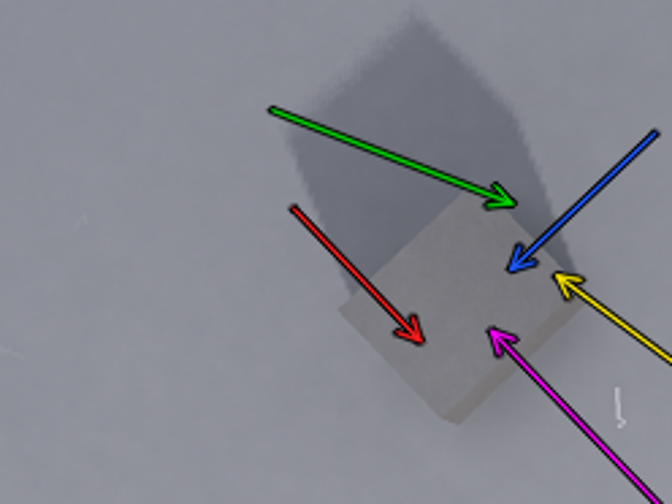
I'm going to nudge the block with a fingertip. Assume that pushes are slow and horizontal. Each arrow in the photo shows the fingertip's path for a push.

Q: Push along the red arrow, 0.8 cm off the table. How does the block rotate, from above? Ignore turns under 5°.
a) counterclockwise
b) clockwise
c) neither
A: a
